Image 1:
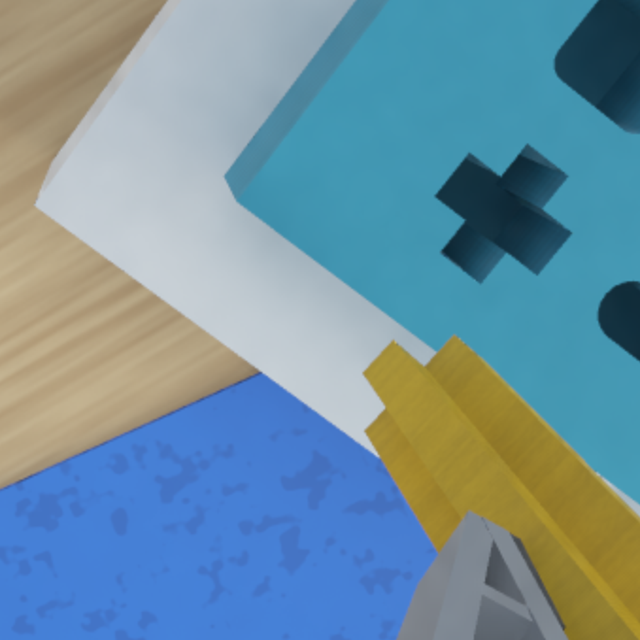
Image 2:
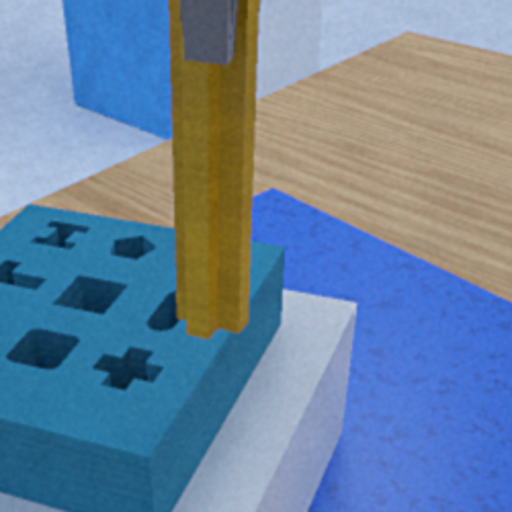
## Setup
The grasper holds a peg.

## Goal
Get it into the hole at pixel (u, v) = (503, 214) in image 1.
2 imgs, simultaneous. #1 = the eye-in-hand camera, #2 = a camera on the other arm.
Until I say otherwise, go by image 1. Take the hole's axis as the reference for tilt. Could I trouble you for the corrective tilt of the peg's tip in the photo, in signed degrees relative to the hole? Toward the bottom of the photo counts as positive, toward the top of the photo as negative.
+1.6°
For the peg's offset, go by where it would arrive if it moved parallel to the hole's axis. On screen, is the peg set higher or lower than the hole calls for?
lower
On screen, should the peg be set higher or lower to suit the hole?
higher
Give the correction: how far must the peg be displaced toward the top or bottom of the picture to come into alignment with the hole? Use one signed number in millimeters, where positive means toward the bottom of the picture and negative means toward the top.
-21 mm
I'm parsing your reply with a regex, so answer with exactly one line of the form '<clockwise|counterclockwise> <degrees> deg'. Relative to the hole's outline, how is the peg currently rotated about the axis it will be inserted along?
clockwise 4.0 deg
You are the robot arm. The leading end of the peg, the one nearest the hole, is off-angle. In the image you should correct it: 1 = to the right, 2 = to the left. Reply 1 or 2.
1
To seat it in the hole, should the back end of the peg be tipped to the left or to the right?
left
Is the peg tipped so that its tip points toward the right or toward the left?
Its tip points toward the left.
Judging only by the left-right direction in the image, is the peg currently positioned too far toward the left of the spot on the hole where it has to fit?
Yes
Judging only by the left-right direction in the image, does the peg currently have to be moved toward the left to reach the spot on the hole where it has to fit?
No
